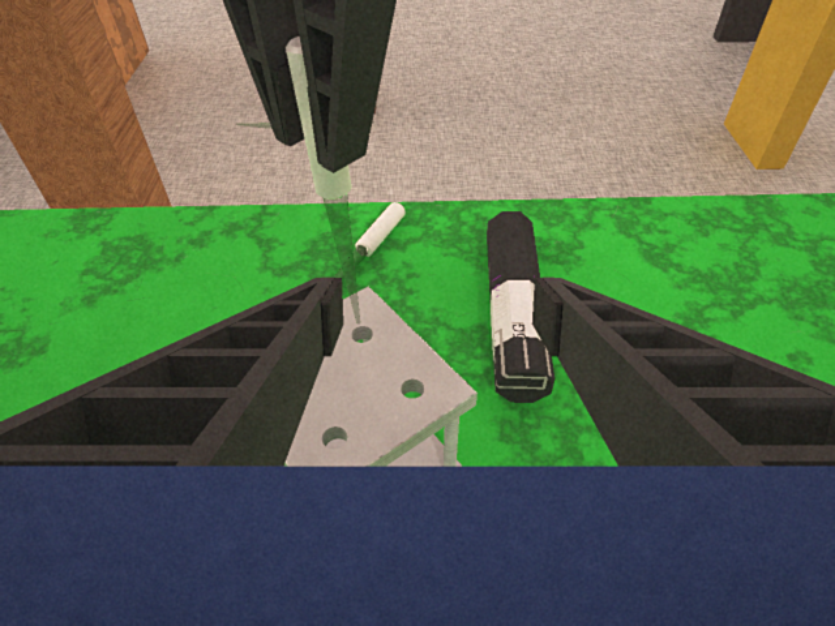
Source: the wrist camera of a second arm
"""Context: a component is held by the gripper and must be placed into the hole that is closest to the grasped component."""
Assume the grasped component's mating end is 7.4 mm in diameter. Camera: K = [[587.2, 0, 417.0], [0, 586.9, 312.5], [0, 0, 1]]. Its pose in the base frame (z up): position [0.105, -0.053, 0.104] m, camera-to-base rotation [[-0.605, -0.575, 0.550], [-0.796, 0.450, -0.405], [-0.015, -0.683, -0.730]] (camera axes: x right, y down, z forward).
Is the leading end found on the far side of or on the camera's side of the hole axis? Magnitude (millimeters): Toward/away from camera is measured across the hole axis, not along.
3 mm to the far side
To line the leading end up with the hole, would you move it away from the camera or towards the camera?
Towards
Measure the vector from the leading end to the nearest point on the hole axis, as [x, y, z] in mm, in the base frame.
[-3.0, 0.8, 0.0]
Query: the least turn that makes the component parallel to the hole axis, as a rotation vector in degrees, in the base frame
[1, -3, 0]
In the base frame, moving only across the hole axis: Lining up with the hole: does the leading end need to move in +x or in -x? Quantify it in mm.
3 mm -x
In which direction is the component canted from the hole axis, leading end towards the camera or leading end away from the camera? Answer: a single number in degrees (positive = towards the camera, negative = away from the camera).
+3
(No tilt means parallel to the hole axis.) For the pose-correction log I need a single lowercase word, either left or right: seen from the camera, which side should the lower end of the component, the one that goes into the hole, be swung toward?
left
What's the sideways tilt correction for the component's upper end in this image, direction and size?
Right, 2°
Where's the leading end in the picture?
(358, 322)
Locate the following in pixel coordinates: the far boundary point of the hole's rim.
(360, 326)
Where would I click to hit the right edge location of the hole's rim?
(373, 332)
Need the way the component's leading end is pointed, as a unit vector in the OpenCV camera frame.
[0.06, 0.71, 0.70]
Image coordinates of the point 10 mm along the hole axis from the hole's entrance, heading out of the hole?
(359, 315)
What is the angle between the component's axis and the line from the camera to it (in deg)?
45
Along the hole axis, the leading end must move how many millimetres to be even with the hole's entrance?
3 mm
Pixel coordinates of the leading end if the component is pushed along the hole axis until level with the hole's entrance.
(359, 328)
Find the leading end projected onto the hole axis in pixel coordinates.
(361, 328)
